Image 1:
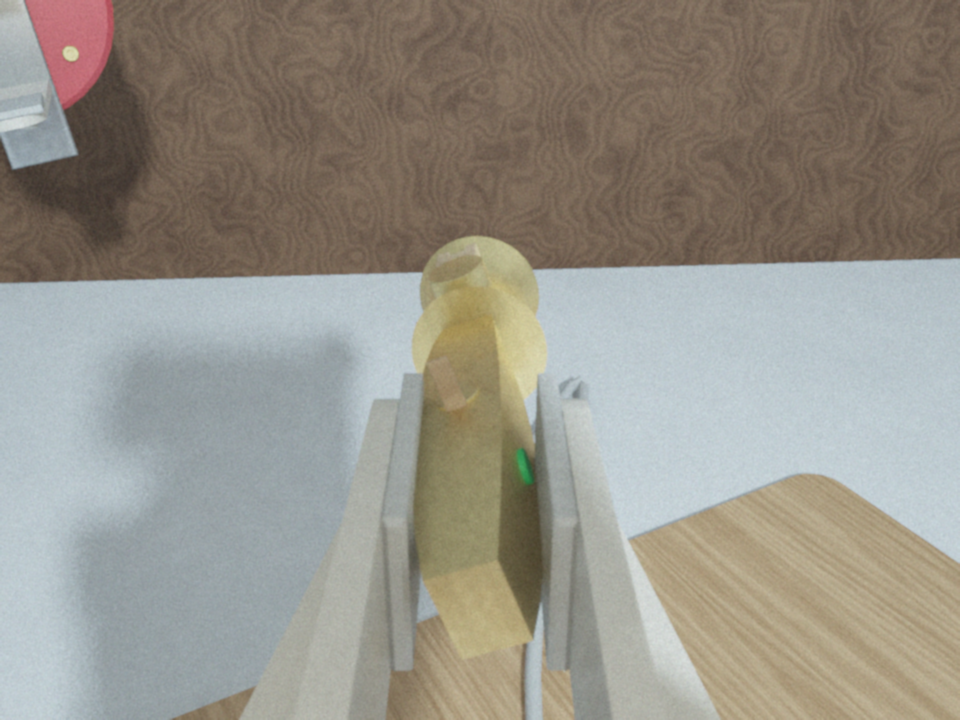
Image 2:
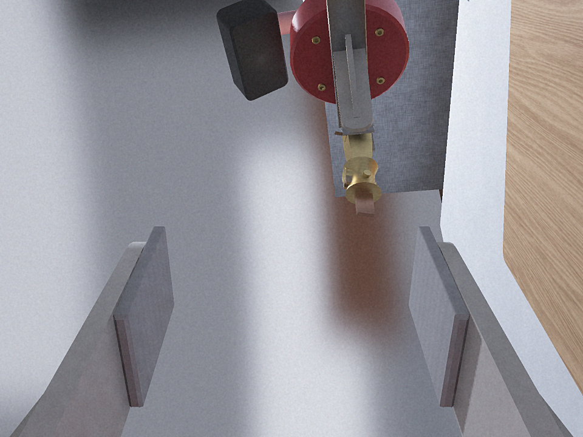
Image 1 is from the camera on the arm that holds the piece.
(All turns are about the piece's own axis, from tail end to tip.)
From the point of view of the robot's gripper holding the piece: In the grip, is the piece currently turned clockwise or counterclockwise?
Counterclockwise
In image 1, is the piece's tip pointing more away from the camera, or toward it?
Away
